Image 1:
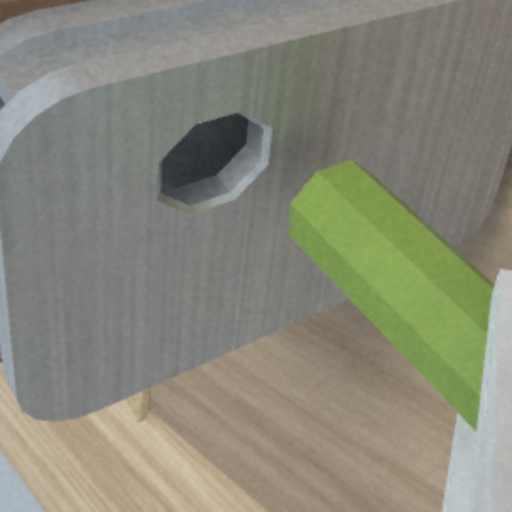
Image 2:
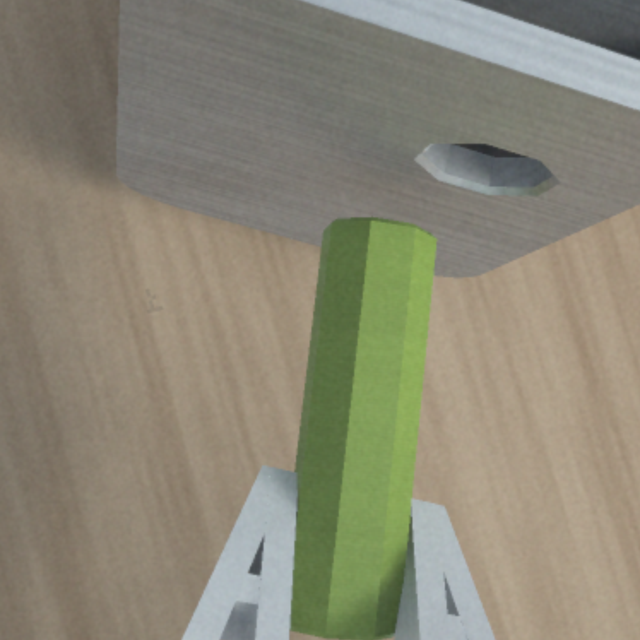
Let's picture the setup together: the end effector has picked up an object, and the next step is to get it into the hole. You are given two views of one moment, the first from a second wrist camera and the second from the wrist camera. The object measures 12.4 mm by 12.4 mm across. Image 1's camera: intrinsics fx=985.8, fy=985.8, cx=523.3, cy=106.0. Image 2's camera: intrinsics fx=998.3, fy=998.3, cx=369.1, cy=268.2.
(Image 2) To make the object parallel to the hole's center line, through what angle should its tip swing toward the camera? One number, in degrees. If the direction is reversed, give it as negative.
-2
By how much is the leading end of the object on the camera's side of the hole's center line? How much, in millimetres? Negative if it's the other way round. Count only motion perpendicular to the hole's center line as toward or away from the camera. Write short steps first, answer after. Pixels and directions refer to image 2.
Image 2: tip at (380, 230), hole at (486, 171)
Image 1: tip at (328, 201), hole at (216, 163)
Let g be the gap along the axis, d the offset away from image 2's camera, and s the offset to the right in image 2
s ≈ -10.2 mm
In image 2 it looks 9.0 mm out along the axis: 0.94 g + 0.33 d + 0.02 s = 9.0
In image 1 it looks 8.2 mm across the axis (right is positive): 0.97 d + 0.25 s = 8.2
Solving: g = 5.9 mm, d = 11.1 mm
So: -11.1
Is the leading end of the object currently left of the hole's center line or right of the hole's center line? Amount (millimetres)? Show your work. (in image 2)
Tip at (380, 230), hole at (486, 171)
Gap along the axis ≈ 5.8 mm
Pushed straight in, it lands at (390, 183)
Its miss has a component of 91.0 px left
Scale that way ≈ 8.94 px/mm
Offset = 91.0 / 8.94 = 10.2 mm
So: left, 10.2 mm
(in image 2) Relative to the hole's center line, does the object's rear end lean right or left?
right
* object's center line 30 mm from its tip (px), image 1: (475, 344)
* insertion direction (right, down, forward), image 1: [-0.64, -0.58, 0.50]
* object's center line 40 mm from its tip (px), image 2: (341, 586)
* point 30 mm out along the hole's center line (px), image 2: (429, 451)
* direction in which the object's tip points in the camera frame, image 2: [0.11, -0.98, 0.19]
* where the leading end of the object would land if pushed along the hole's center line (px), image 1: (305, 174)
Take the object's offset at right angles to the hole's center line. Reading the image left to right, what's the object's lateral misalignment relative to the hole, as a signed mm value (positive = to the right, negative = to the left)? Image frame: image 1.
+7.7 mm
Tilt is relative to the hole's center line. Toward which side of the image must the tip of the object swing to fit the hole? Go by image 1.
Right
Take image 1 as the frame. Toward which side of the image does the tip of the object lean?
Left
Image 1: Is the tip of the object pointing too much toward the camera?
No
